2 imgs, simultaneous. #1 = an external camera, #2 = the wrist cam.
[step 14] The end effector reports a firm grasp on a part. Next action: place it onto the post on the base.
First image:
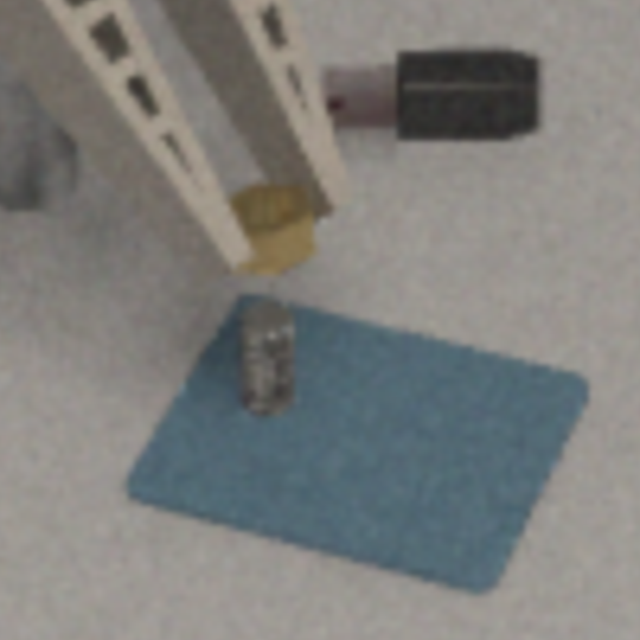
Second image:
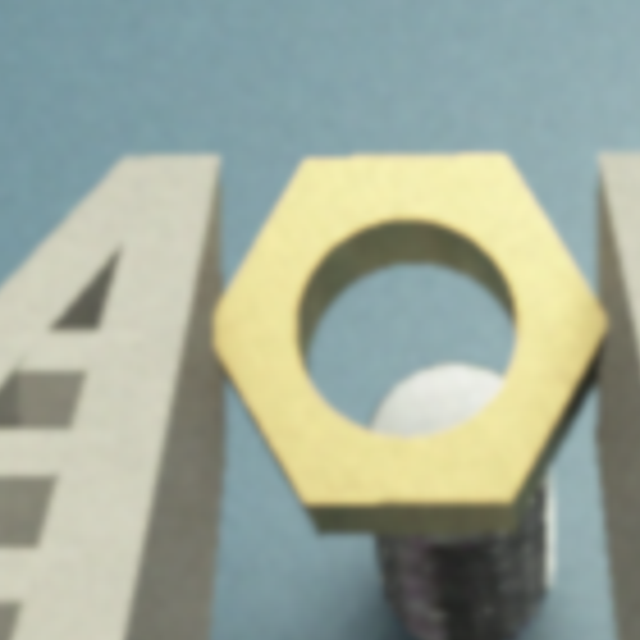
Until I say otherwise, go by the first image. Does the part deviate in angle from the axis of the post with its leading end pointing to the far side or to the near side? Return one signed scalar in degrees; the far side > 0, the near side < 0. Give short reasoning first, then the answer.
If it were straight, the part would be seen about 51° from end-on
It's seen about 58° from end-on
Its upper end leans 58 - 51 = 7° to the far side, so its leading end points to the near side
Answer: -7
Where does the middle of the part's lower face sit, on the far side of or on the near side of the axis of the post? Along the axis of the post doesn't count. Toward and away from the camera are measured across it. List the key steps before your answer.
The first image: leading end at [268, 250], post at [266, 317]
The second image: leading end at [415, 368], post at [455, 447]
Let g be the gap along the axis, d the offset away from the first image's camera, and s the offset to the right in the first image
s ≈ 0.4 mm
In the first image it looks 11.8 mm out along the axis: 0.76 g + 0.65 d = 11.8
In the second image it looks 3.9 mm out along the axis: 0.36 g - 0.68 d + 0.63 s = 3.9
Solving: g = 13.8 mm, d = 2.0 mm
Answer: Far side
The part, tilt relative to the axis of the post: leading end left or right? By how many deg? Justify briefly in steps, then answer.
Leading end at [268, 250]
10 mm back along its center line: [262, 200]
If it were straight, that would be at [268, 204]
The difference has a component of 5.7 px left
At about 5.77 px/mm, that's 5.7 / 5.77 = 1.0 mm
Its upper end leans asin(1.0 / 10) = 6° that way, so its leading end points right
Answer: Right, 6°
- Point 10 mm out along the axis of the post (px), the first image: [266, 274]
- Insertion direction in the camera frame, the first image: [0.03, 0.66, 0.75]
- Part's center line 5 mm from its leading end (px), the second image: [410, 344]
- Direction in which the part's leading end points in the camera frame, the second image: [0.06, 0.37, 0.93]
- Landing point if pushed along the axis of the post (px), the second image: [426, 471]
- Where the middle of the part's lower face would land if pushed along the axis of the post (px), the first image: [268, 310]
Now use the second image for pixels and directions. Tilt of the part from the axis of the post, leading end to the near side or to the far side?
Far side
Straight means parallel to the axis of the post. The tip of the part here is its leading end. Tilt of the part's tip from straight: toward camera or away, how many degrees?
Away, 9°
